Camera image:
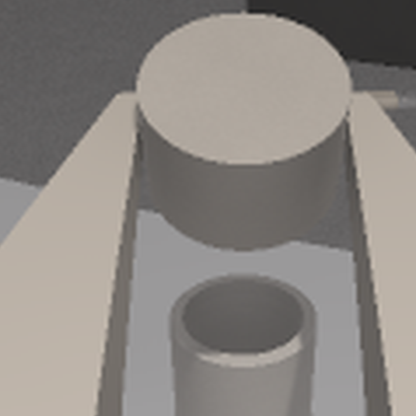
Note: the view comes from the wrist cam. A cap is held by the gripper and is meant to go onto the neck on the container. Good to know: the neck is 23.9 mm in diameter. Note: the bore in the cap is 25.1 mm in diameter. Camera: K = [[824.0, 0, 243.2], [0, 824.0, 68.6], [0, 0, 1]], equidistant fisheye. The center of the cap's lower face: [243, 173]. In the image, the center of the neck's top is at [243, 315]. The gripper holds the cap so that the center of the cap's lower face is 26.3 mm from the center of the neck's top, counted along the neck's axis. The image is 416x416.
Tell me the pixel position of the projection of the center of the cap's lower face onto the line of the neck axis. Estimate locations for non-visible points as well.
[243, 173]

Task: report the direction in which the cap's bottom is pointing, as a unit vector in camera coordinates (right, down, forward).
[-0.01, 0.72, 0.69]

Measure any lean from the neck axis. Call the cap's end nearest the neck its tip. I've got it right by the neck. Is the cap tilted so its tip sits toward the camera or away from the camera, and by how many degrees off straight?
Tip away from the camera, 22°

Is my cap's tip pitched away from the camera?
Yes.

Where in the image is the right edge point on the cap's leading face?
[338, 173]

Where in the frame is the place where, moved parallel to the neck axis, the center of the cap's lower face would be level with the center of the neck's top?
[243, 315]

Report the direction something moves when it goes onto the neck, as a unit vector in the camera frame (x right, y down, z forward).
[0.00, 0.93, 0.37]

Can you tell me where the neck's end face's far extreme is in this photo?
[243, 274]

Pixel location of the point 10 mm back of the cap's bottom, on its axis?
[243, 126]

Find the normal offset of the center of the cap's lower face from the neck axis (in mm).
0.1
